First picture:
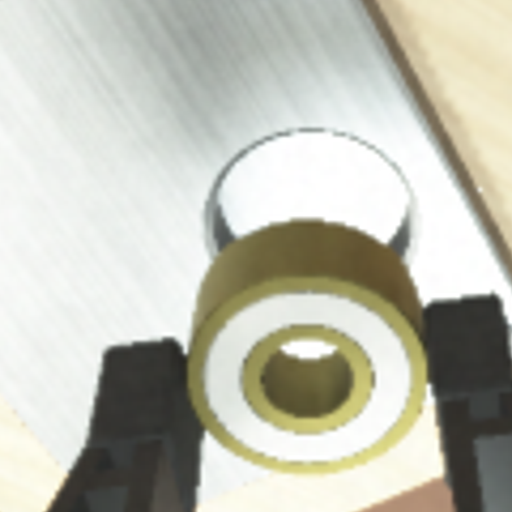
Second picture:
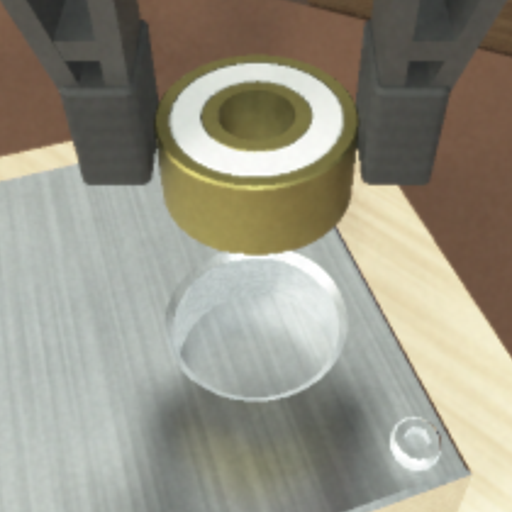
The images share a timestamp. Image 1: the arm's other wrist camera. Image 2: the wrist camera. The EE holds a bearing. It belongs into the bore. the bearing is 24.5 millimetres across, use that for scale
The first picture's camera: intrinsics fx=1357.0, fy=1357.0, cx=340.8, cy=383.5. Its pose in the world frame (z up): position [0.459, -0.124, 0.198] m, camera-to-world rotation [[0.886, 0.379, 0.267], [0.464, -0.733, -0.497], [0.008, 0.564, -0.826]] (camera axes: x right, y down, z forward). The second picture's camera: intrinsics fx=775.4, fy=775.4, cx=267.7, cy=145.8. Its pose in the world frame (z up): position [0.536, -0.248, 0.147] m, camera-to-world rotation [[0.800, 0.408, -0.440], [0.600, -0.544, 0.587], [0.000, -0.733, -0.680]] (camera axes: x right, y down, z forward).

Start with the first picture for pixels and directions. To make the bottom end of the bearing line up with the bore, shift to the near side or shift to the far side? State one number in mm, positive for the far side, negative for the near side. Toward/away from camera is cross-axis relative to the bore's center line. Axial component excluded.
+3.0
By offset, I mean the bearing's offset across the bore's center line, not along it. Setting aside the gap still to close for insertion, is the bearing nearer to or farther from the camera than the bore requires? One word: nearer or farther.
nearer
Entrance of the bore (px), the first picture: (312, 230)
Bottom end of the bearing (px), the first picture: (308, 320)
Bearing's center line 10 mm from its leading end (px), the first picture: (307, 372)
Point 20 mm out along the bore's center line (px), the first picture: (310, 315)
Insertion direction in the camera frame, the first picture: [-0.01, -0.56, 0.83]
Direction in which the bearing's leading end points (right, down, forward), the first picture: [-0.01, -0.56, 0.83]
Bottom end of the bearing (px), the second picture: (257, 182)
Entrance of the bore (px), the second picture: (256, 317)
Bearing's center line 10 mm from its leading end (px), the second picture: (256, 123)
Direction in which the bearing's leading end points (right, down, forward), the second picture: [0.00, 0.73, 0.68]
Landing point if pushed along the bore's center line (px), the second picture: (259, 301)
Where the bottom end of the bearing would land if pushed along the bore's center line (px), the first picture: (311, 209)
